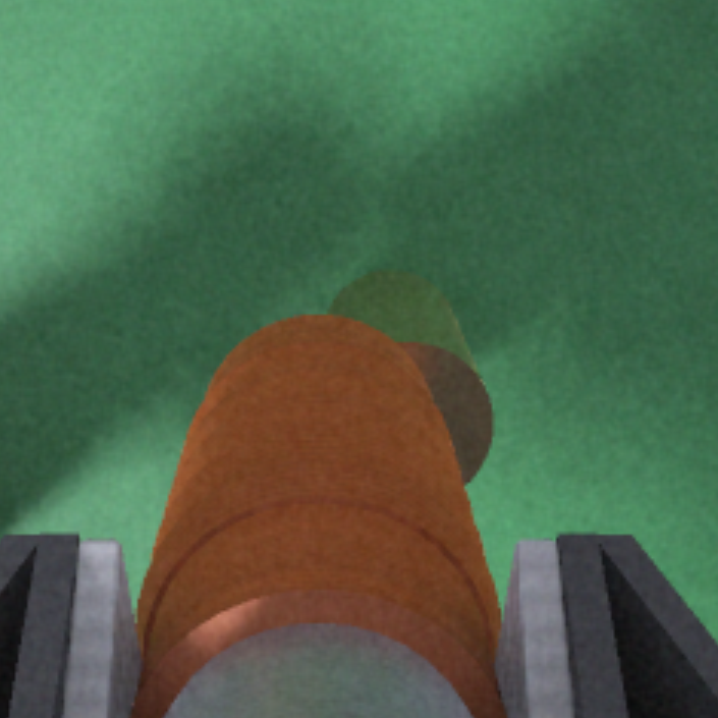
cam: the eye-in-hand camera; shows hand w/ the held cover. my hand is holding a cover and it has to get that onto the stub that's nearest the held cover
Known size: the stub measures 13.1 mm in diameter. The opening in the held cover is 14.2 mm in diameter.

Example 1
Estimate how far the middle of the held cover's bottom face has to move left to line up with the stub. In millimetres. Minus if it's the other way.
-7
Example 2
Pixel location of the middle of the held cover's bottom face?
[318, 430]
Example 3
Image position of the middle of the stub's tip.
[408, 426]
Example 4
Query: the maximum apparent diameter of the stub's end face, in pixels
171
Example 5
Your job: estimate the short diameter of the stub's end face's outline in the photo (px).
164
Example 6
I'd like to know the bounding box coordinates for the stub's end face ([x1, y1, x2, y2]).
[323, 342, 493, 508]
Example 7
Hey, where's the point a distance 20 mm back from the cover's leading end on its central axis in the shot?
[318, 508]
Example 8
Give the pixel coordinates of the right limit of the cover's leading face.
[435, 430]
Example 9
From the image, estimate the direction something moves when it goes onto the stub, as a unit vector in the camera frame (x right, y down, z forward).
[0.00, -0.33, 0.95]
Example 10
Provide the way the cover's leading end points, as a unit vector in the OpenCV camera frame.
[0.00, -0.33, 0.95]
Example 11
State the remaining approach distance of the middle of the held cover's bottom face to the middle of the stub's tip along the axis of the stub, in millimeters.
Can't tell exactly from nearly end-on: probably 0 to 9 mm. A look from the side would help.
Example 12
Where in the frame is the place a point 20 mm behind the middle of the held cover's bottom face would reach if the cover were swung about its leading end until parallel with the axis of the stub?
[318, 508]
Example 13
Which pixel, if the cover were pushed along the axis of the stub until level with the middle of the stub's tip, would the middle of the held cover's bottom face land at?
[318, 427]
